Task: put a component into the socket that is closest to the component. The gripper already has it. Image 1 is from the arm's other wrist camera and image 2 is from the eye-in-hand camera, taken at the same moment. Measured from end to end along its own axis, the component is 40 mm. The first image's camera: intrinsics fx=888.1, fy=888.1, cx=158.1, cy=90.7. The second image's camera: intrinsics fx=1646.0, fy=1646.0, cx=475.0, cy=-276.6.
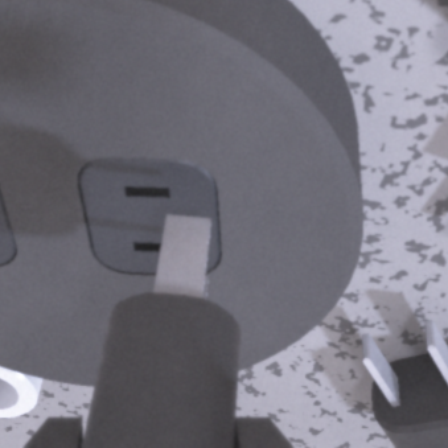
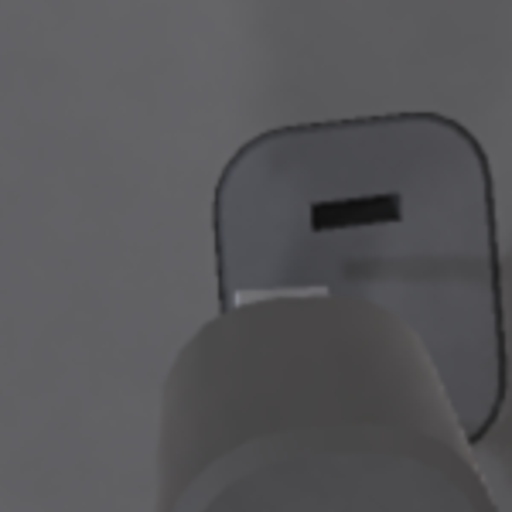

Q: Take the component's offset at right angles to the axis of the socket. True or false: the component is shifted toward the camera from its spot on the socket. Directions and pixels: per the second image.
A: False
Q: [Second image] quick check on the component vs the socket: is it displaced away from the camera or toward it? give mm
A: away from the camera, 1.9 mm
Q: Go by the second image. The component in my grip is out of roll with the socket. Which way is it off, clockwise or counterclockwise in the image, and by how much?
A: Clockwise, by 5°.
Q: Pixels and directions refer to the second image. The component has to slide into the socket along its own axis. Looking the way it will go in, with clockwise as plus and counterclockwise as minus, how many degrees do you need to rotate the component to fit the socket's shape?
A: -5°
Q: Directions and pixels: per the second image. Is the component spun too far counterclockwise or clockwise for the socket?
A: Clockwise
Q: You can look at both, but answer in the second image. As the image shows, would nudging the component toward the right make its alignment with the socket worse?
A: No
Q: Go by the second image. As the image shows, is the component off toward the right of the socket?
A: No
